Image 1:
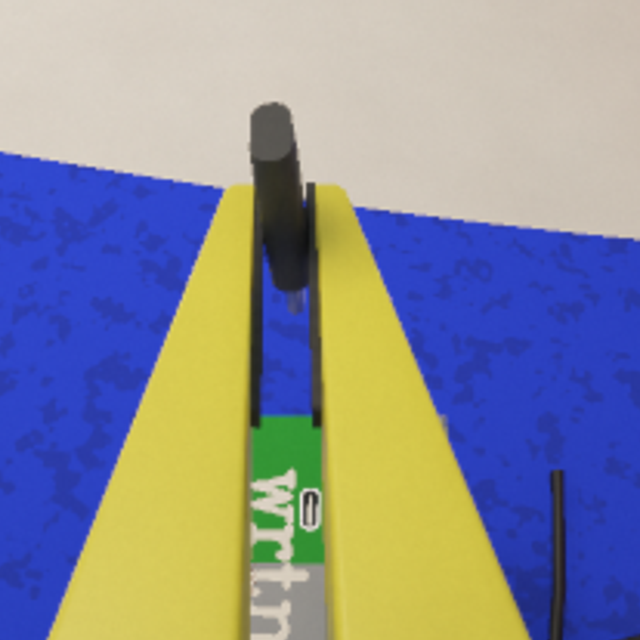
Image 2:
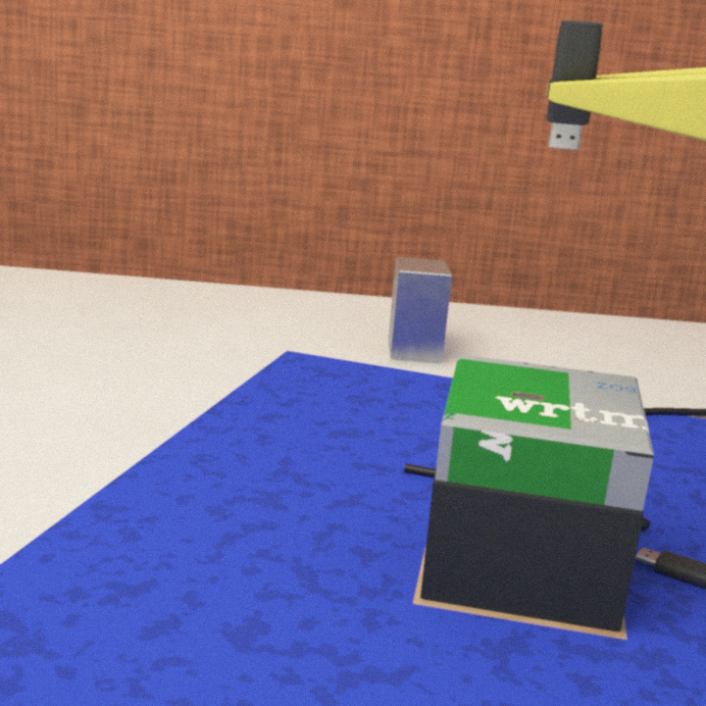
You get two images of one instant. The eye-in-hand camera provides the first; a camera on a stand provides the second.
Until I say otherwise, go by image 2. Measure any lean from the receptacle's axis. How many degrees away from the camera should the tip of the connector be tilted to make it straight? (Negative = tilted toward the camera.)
-5°
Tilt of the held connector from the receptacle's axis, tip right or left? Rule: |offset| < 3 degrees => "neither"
neither
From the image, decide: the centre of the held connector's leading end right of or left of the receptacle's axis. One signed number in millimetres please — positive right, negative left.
0
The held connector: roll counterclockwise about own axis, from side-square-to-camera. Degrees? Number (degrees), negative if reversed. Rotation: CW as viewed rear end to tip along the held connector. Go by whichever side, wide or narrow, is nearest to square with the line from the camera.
4
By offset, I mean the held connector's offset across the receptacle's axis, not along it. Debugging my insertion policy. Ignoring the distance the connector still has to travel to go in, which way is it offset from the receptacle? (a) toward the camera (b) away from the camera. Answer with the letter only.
a
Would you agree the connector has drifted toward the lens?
Yes
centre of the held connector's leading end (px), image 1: (296, 293)
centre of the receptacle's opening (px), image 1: (310, 508)
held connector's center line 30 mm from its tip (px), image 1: (273, 147)
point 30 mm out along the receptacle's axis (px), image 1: (309, 440)
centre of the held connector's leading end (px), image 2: (563, 148)
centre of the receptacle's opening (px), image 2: (527, 396)
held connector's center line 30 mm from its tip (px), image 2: (580, 33)
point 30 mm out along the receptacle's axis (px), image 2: (541, 301)
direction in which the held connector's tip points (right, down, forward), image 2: [-0.05, 0.90, 0.43]
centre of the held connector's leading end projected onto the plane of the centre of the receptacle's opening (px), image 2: (527, 398)
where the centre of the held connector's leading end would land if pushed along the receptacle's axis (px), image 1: (302, 508)
